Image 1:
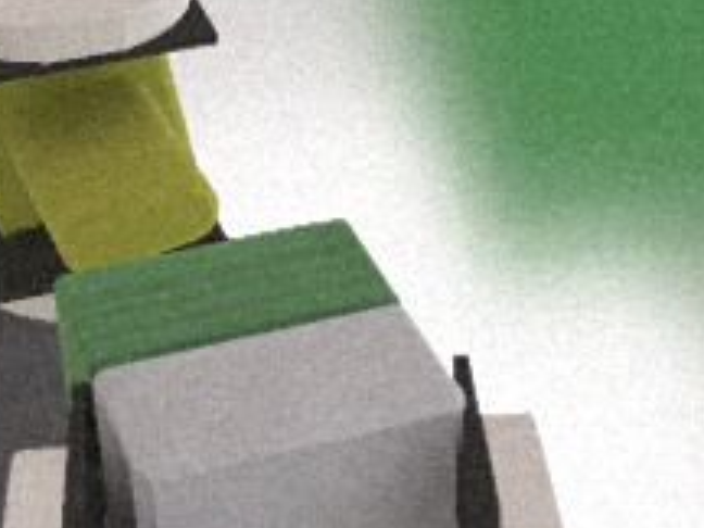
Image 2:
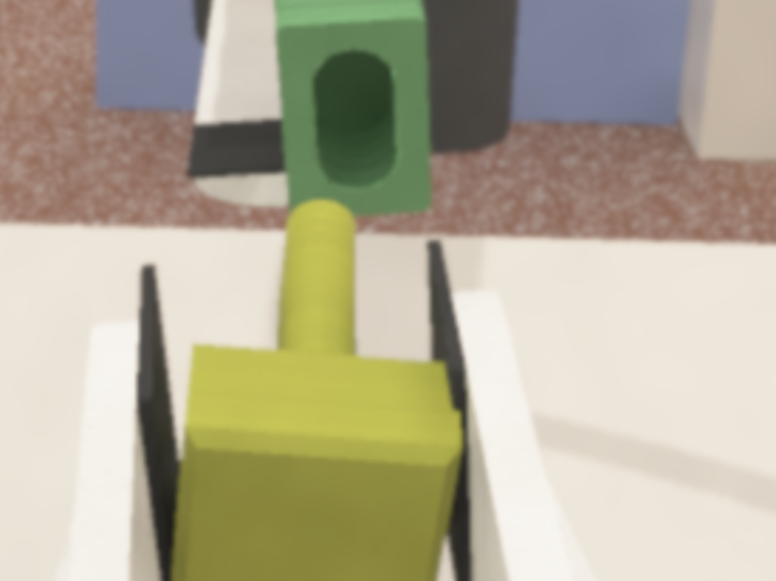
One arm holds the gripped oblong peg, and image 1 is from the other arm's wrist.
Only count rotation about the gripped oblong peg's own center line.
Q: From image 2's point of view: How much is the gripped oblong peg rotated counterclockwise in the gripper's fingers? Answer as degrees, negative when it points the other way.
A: -9
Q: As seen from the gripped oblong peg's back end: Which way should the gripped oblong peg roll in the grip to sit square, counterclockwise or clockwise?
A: counterclockwise
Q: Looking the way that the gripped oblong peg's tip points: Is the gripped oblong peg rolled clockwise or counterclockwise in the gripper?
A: clockwise
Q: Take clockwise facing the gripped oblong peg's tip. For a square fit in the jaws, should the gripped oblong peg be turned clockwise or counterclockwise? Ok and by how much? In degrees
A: 9° clockwise
